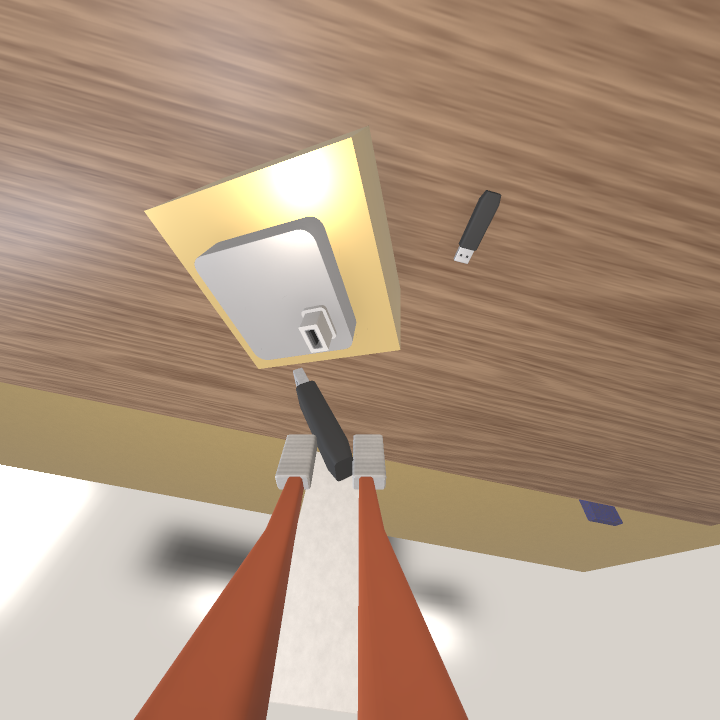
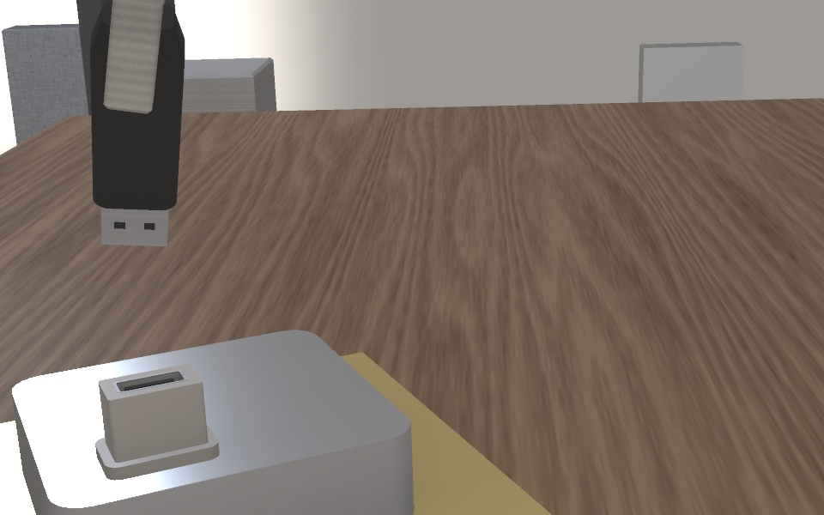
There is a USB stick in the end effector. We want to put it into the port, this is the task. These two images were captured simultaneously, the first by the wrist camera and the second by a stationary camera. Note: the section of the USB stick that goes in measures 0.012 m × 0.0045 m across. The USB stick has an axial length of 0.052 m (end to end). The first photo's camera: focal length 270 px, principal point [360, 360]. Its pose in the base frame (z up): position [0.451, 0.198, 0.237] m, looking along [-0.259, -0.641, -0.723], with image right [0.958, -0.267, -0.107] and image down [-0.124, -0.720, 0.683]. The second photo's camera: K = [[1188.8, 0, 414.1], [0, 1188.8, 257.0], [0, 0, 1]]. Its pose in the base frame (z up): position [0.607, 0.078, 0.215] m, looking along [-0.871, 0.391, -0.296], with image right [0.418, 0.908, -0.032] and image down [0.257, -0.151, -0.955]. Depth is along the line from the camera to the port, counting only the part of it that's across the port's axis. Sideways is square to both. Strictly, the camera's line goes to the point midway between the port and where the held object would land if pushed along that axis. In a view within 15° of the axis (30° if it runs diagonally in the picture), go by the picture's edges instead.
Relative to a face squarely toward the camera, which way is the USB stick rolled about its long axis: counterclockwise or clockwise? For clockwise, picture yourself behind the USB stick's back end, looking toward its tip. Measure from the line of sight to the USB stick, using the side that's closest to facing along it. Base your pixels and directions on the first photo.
Clockwise

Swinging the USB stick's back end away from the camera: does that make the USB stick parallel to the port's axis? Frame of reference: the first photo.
Yes

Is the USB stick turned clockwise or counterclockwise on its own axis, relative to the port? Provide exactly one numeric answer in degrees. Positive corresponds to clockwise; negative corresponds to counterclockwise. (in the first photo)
15

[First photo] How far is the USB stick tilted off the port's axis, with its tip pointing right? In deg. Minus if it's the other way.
-27
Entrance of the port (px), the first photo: [313, 339]
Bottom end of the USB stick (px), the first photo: [299, 378]
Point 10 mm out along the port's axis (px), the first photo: [309, 351]
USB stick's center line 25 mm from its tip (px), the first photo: [317, 414]
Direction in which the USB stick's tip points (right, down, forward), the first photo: [-0.45, -0.51, 0.73]
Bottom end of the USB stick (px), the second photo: [134, 237]
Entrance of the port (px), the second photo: [150, 381]
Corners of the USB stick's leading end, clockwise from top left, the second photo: [102, 227], [167, 229], [167, 247], [100, 245]
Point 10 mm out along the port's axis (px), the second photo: [145, 333]
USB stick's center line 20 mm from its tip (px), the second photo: [136, 161]
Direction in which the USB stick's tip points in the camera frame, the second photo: [-0.19, 0.65, 0.74]
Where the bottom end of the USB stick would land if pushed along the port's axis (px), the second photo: [149, 381]
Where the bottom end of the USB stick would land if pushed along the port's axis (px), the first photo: [313, 339]
